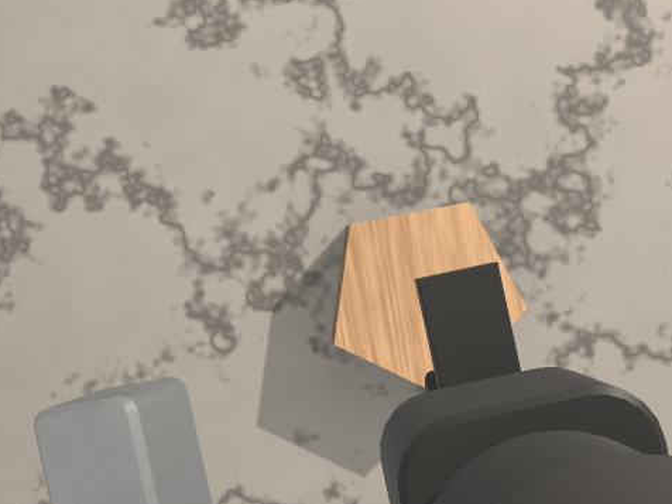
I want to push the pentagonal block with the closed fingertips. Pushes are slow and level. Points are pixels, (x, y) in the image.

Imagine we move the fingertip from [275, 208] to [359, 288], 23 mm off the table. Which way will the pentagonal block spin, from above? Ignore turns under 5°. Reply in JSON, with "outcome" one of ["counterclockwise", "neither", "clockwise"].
{"outcome": "counterclockwise"}
